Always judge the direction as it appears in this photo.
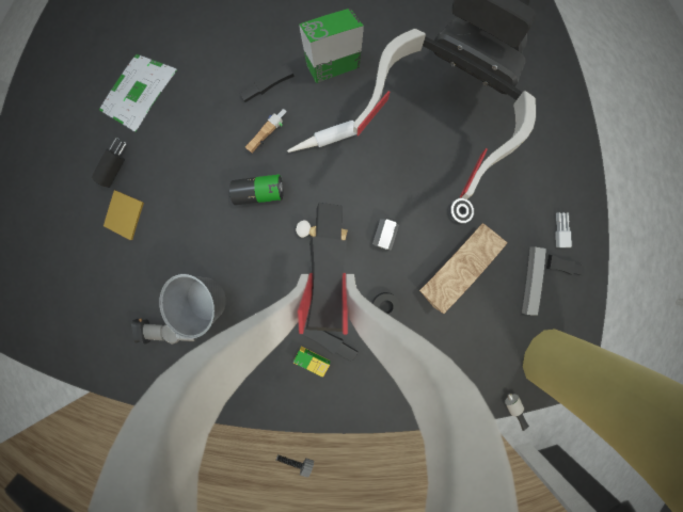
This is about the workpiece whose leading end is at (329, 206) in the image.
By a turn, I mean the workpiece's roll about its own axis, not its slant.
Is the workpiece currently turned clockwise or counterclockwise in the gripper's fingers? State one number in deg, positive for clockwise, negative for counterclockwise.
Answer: 14.7
